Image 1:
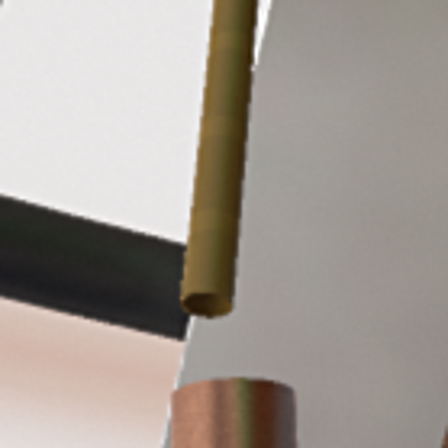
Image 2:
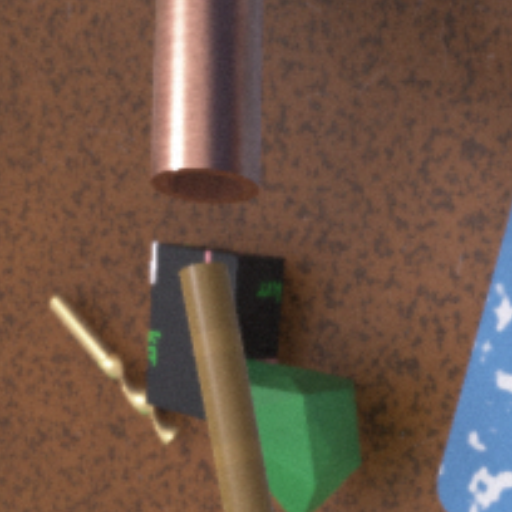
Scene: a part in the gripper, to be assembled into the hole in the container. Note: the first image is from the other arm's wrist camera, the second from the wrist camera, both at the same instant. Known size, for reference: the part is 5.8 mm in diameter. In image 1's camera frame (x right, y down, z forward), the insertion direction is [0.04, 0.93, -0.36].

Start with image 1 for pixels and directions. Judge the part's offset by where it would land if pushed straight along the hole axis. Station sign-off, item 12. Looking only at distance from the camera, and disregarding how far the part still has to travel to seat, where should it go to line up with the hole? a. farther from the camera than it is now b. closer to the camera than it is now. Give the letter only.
b
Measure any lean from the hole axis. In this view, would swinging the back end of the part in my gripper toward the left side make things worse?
No
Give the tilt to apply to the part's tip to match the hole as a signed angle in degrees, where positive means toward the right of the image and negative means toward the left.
+5°
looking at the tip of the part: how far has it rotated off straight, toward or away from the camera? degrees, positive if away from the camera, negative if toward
-11°
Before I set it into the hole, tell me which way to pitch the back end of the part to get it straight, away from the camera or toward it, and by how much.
Toward the camera by 11°
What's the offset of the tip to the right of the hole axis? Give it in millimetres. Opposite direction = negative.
-2.6
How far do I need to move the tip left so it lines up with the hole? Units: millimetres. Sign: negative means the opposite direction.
-2.6
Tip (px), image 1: (207, 304)
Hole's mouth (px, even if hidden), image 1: (233, 396)
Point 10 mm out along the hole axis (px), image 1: (231, 307)
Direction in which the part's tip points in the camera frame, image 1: [-0.04, 0.85, -0.53]
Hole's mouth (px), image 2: (205, 186)
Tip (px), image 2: (203, 269)
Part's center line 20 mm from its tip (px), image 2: (234, 433)
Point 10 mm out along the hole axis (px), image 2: (203, 268)
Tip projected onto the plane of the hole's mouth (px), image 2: (205, 177)
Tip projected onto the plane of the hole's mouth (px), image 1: (208, 402)
